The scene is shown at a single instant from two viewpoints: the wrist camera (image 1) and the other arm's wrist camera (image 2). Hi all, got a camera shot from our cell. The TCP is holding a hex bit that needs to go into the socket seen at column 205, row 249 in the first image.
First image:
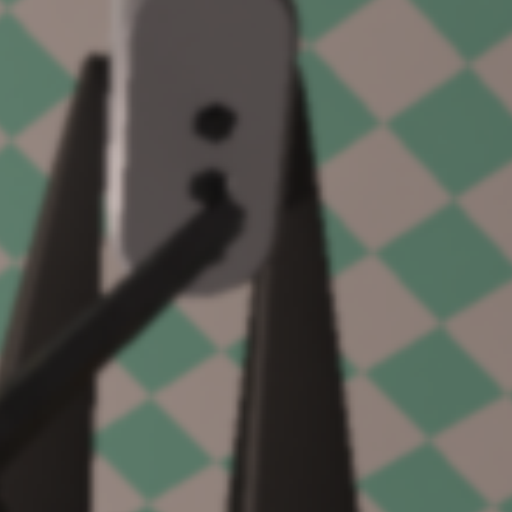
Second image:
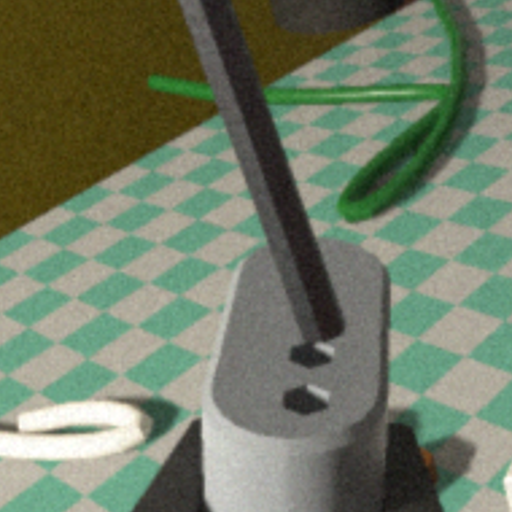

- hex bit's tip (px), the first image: (226, 217)
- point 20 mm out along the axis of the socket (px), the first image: (222, 394)
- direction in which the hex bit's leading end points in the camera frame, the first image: [0.30, -0.19, 0.94]
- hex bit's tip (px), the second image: (326, 336)
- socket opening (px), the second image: (305, 399)
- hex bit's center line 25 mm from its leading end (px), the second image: (218, 35)
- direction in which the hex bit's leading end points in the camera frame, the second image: [0.30, 0.93, 0.21]
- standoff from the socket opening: 3 mm
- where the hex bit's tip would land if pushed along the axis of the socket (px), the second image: (326, 363)
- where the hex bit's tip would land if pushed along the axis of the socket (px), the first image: (224, 200)
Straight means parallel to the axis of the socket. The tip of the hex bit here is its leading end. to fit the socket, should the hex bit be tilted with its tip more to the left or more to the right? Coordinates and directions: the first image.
left
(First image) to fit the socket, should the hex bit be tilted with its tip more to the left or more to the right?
left
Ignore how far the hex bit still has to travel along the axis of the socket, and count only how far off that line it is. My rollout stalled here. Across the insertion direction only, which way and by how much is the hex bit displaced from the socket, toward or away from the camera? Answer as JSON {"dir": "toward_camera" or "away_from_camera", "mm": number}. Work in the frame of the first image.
{"dir": "toward_camera", "mm": 5}
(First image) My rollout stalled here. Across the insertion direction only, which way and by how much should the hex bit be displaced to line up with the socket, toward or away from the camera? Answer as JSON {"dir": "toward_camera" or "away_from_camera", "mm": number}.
{"dir": "away_from_camera", "mm": 5}
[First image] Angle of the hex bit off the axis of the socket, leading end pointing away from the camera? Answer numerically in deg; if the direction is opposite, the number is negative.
19
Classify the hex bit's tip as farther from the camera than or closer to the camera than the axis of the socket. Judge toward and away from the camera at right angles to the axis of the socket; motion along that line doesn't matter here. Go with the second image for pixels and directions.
farther
